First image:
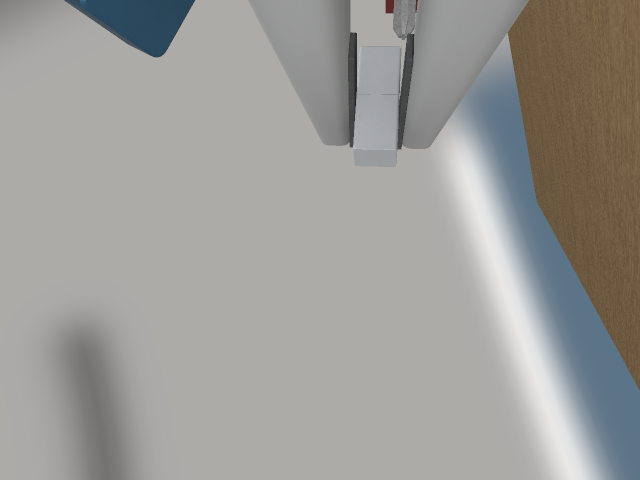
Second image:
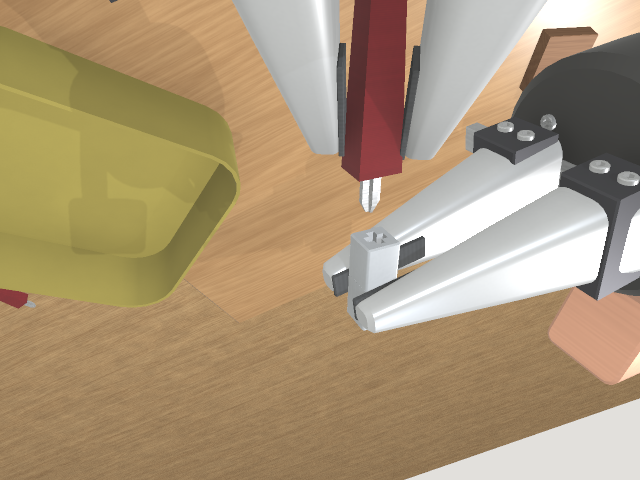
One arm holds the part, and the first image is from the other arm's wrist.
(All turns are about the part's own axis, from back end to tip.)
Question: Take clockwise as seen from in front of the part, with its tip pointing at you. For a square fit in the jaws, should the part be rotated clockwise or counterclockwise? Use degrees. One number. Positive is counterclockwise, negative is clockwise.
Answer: +31.4

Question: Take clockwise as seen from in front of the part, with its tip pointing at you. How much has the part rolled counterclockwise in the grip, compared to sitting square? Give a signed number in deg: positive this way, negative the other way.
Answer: -31.4

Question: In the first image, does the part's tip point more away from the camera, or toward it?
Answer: Toward

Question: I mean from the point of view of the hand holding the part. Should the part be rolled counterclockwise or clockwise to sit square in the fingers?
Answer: Clockwise
